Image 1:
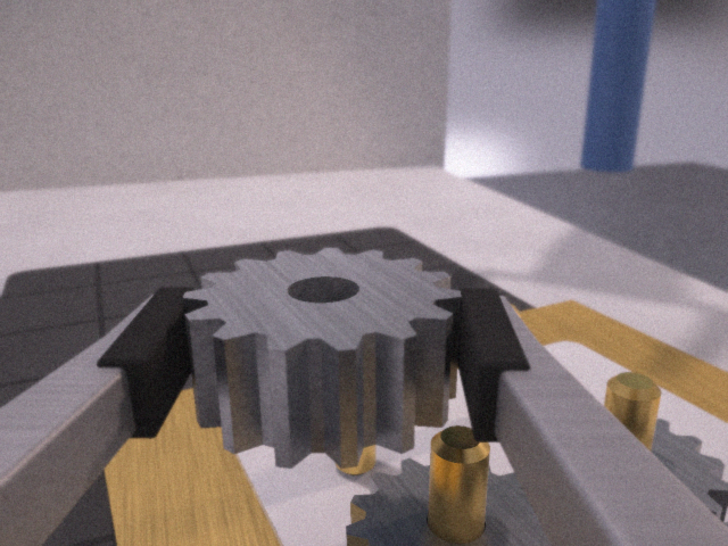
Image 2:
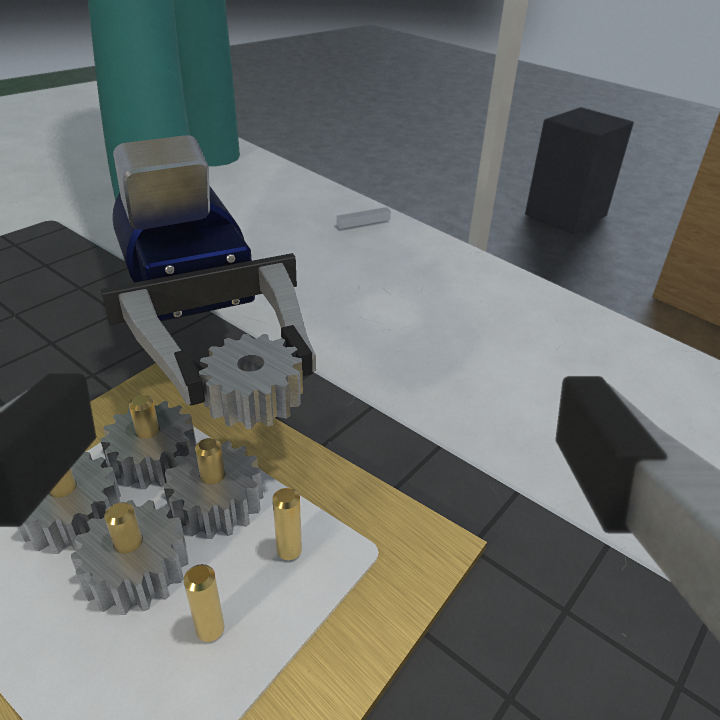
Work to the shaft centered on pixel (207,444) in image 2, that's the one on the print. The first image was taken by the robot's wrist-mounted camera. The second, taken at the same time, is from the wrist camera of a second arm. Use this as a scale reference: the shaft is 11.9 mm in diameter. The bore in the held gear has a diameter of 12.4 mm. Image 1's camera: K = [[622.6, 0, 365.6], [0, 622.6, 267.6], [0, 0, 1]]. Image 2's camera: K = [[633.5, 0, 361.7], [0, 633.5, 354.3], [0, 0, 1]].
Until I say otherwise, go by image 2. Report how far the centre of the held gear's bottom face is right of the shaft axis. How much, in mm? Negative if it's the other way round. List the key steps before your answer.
Leading end at (253, 394), shaft at (207, 444)
Gap along the axis ≈ 15.5 mm
Pushed straight on, it lands at (256, 418)
Its miss has a component of 51.2 px right
Scale that way ≈ 2.14 px/mm
Offset = 51.2 / 2.14 = 23.9 mm
Answer: +23.9
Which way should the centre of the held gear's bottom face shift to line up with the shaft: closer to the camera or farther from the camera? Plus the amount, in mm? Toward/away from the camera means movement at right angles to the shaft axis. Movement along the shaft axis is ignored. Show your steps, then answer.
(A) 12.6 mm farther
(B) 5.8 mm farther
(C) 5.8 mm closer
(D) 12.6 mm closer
Image 2: leading end at (253, 394), shaft at (207, 444)
Image 1: leading end at (326, 387), shaft at (460, 437)
Let g be the gap along the axis, d the offset away from image 2's camera, and s the offset to the right in image 2
s ≈ 24.0 mm
In image 2 it looks 18.9 mm out along the axis: 0.71 g + 0.7 d - 0.04 s = 18.9
In image 1 it looks 6.3 mm out along the axis: 0.83 g - 0.56 d + 0.02 s = 6.3
Solving: g = 15.5 mm, d = 12.6 mm
Answer: D
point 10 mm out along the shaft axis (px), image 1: (463, 393)
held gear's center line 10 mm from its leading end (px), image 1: (324, 337)
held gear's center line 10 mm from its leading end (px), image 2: (252, 378)
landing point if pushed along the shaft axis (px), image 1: (328, 459)
